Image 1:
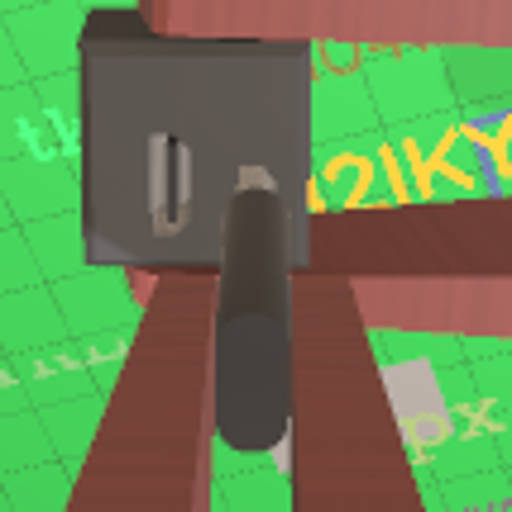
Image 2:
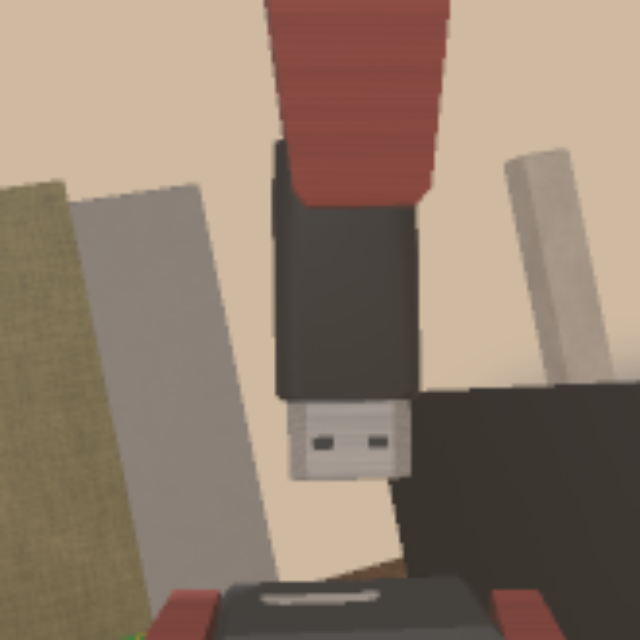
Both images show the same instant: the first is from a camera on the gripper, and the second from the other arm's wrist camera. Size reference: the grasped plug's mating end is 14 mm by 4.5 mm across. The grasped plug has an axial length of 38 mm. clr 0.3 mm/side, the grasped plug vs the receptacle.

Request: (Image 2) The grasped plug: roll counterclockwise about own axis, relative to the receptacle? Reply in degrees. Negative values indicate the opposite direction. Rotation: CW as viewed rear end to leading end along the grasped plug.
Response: -1
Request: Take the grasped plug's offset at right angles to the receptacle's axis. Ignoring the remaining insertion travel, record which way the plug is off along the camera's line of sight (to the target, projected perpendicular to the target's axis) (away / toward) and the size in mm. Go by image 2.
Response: Toward, 11 mm
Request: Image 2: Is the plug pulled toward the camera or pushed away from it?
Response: pulled
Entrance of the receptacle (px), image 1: [170, 186]
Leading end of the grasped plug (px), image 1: [256, 217]
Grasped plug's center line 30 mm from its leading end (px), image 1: [253, 341]
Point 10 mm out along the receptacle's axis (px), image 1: [165, 218]
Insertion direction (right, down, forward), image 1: [0.02, -0.27, 0.96]
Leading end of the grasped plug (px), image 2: [350, 477]
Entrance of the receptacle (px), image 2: [321, 598]
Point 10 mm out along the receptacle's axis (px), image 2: [319, 517]
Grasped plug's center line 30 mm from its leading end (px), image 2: [345, 215]
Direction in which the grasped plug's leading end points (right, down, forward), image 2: [0.02, 1.00, 0.00]
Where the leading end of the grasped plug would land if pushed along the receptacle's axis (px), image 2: [352, 619]
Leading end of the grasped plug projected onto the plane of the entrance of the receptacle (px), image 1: [258, 165]
